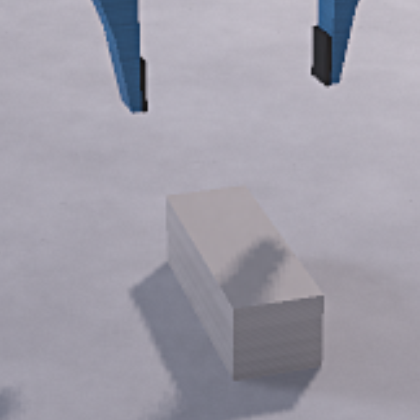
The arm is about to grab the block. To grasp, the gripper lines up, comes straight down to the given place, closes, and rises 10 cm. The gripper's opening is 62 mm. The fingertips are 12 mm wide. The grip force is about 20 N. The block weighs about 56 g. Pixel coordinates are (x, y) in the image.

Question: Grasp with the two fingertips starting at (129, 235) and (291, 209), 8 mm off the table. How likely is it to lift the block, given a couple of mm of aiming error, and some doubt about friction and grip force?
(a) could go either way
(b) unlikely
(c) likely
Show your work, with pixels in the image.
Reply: Way in: clear.
Between the pads: nothing. They close 4 mm to the side of it.
Answer: b
